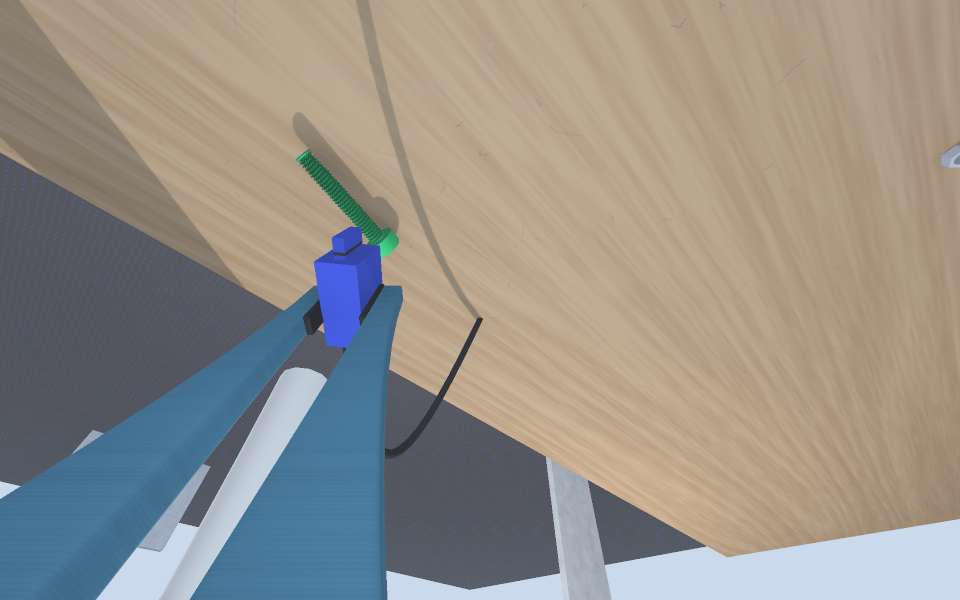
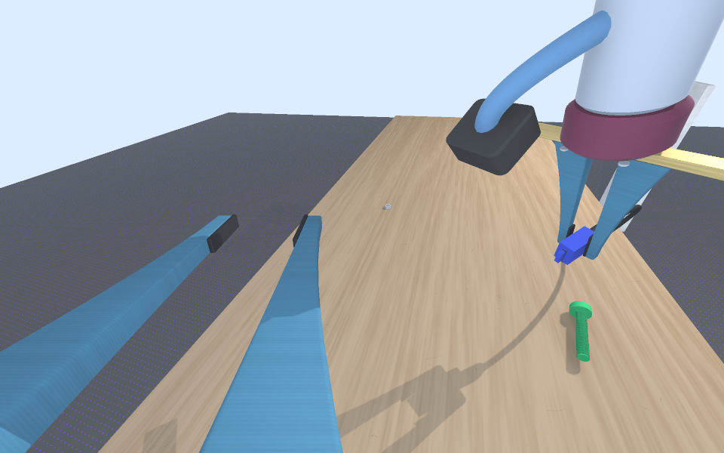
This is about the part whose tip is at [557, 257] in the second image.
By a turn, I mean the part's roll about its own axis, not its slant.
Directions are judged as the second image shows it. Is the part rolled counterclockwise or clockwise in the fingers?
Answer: clockwise
